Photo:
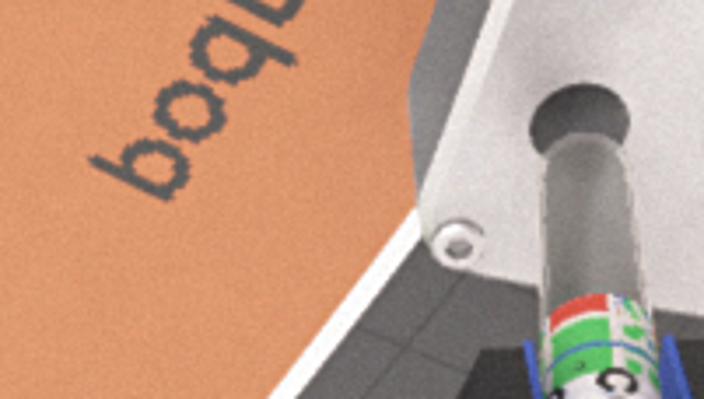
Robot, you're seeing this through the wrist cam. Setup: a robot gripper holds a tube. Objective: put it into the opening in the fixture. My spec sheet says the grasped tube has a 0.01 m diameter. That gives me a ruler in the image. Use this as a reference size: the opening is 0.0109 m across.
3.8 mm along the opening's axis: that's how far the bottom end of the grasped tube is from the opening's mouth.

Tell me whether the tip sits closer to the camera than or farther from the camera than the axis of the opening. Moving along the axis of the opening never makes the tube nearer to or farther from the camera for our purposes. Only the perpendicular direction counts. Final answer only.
Farther
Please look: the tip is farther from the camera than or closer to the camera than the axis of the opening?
Farther
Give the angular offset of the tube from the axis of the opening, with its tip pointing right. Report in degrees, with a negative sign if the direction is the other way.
5
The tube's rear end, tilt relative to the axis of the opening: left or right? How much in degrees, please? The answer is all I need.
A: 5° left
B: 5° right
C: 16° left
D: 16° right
A
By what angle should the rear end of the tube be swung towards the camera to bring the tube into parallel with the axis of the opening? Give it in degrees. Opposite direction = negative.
-2
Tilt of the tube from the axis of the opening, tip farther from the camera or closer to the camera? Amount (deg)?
Farther, 2°
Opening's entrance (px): [579, 126]
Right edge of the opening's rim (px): [629, 112]
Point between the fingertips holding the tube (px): [591, 392]
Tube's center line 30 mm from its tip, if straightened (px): [632, 354]
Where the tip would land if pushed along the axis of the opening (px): [578, 148]
